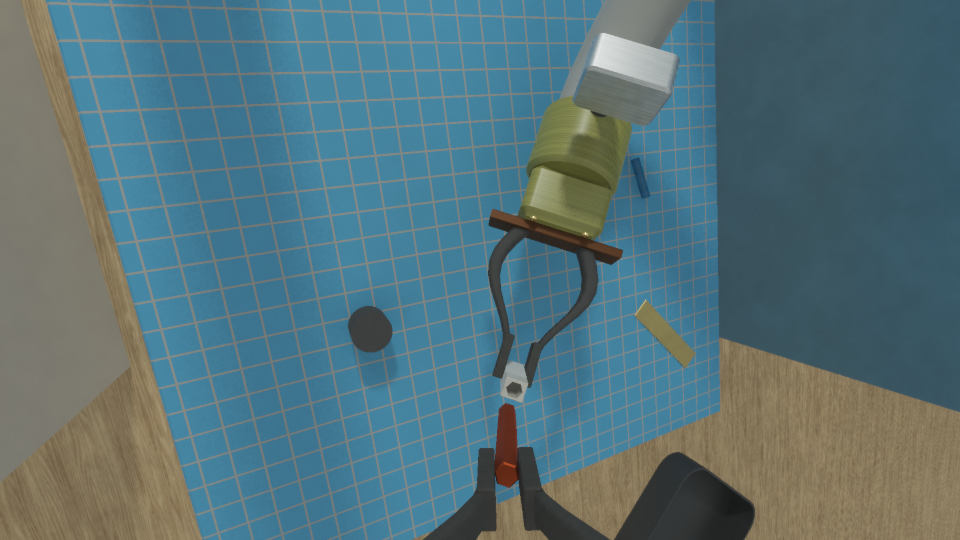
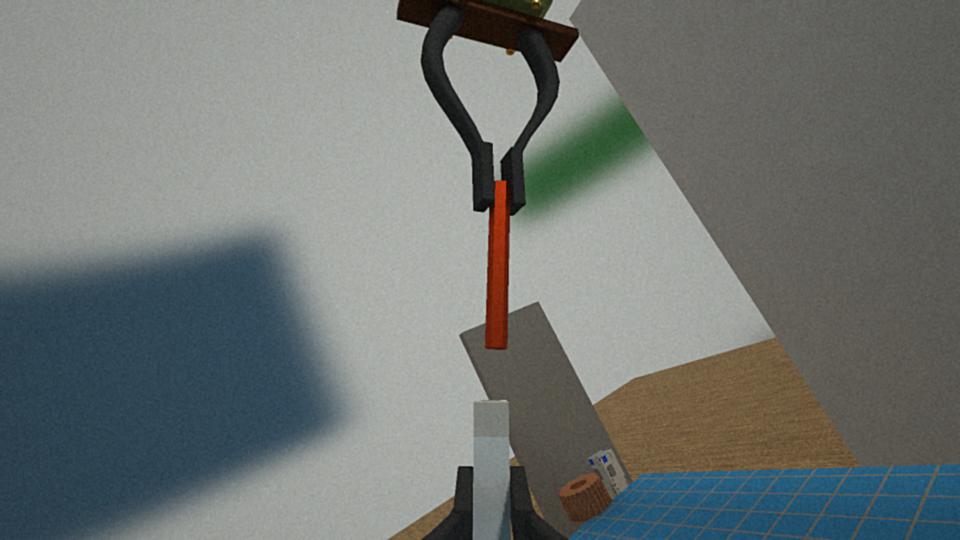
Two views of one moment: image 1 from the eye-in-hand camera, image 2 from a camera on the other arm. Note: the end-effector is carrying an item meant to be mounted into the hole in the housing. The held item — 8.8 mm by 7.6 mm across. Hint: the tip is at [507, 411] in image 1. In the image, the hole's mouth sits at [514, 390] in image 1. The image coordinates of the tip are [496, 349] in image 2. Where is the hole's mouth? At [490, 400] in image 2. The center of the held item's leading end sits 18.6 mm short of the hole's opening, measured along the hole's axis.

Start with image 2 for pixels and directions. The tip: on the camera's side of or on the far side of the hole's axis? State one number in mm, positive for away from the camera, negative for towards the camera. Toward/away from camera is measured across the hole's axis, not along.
+6.2

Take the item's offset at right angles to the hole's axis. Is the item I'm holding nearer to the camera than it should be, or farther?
It's farther than it should be.

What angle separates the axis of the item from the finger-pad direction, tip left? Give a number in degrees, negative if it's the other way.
+3

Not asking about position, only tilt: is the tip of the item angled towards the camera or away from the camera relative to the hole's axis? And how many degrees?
away, 1°
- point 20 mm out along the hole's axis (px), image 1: [515, 401]
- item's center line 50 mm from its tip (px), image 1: [506, 452]
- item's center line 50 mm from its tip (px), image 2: [499, 226]
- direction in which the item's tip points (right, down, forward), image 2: [-0.03, 0.97, -0.24]
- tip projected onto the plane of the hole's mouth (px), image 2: [496, 399]
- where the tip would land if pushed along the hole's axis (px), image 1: [506, 399]
